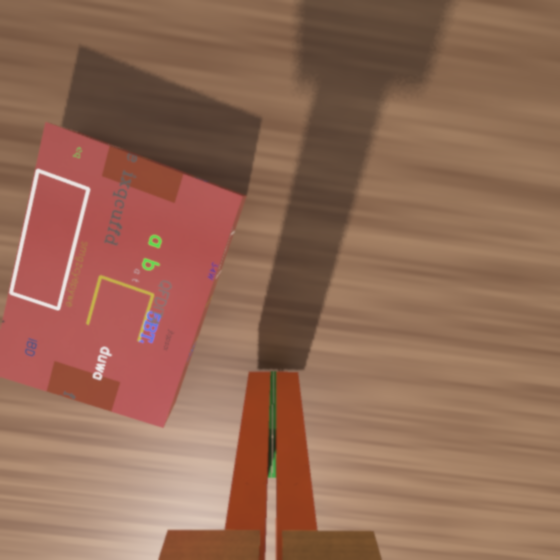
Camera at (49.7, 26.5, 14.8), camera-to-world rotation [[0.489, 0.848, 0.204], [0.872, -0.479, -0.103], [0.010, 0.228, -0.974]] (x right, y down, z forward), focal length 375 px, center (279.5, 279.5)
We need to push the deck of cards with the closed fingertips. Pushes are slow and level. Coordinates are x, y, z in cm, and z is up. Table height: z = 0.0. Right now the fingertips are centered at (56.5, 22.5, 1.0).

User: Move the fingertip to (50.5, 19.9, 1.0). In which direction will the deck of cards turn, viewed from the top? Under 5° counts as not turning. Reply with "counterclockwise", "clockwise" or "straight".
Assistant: straight
